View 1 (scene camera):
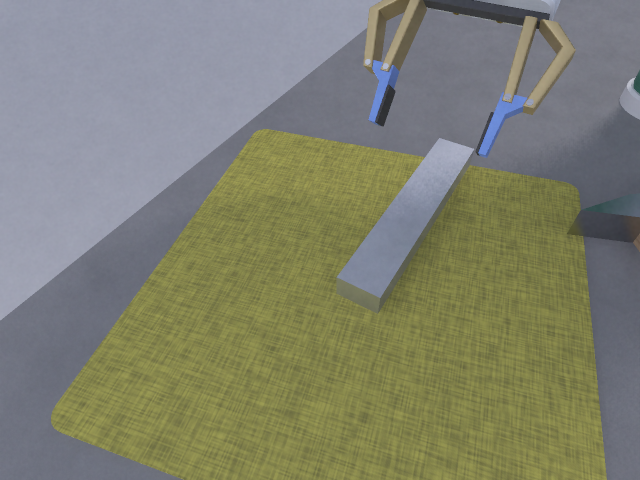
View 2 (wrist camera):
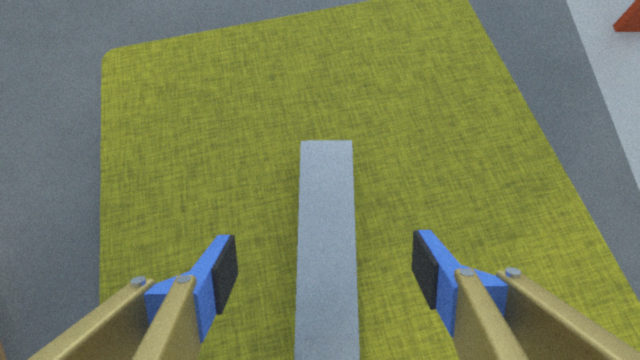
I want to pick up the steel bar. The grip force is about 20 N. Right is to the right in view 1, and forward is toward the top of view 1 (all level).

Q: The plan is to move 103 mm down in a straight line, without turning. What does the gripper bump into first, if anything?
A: The table
